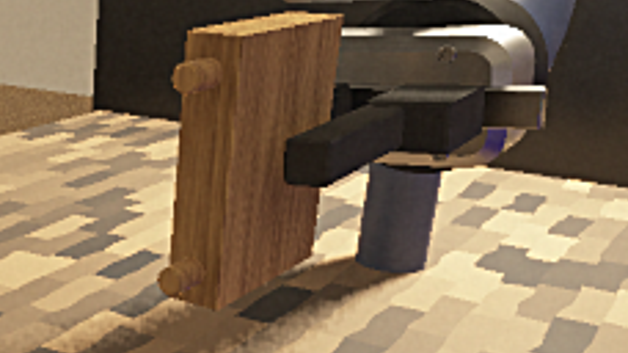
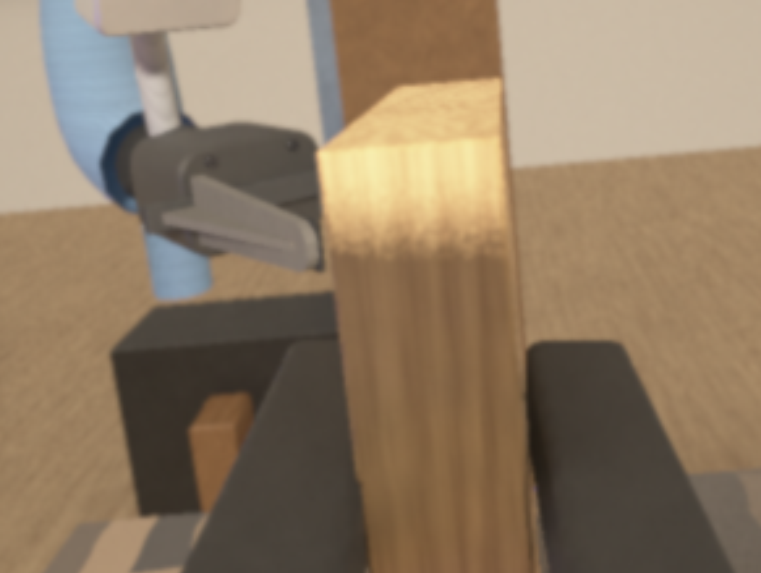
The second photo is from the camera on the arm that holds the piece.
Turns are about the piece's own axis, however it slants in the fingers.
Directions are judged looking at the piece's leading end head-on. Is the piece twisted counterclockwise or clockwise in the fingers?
Clockwise
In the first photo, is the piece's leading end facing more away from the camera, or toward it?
Toward
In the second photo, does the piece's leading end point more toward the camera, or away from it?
Away
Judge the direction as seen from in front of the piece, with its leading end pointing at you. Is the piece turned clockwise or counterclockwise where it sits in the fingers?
Clockwise
